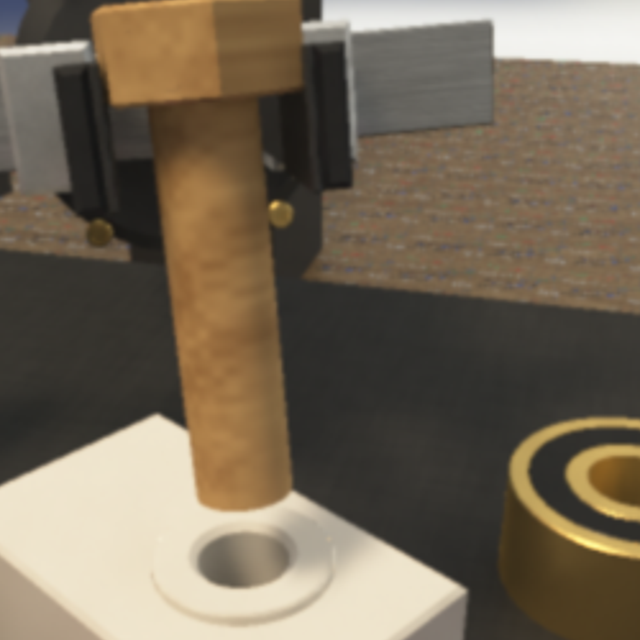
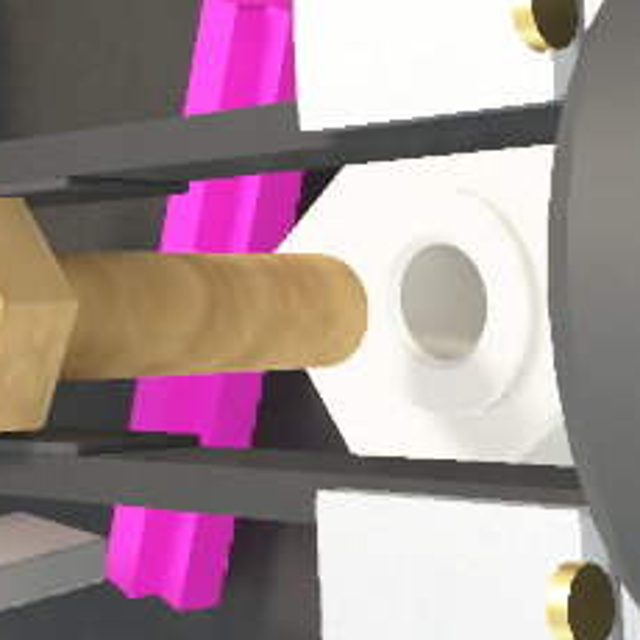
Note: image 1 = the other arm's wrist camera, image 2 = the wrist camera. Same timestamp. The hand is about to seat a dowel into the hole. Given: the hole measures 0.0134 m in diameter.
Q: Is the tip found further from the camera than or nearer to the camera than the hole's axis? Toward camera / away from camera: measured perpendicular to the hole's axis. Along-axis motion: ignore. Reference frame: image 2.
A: Further

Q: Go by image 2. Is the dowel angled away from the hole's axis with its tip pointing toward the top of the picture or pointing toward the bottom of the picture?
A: Down

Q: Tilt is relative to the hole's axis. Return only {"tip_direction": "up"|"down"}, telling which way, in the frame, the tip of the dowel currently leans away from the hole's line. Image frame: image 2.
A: {"tip_direction": "down"}

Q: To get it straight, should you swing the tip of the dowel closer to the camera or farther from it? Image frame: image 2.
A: closer

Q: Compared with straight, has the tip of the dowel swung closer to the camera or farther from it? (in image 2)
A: farther
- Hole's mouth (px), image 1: [243, 553]
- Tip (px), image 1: [244, 491]
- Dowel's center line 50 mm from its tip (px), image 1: [201, 96]
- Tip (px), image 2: [321, 310]
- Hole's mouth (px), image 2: [435, 301]
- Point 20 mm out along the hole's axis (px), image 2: [298, 311]
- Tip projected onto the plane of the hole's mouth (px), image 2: [410, 304]
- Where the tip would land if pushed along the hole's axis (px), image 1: [248, 570]

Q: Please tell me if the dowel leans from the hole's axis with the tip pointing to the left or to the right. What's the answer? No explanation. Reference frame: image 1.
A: Right

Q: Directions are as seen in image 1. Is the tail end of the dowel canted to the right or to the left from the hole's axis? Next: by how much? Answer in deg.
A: Left, 3 degrees
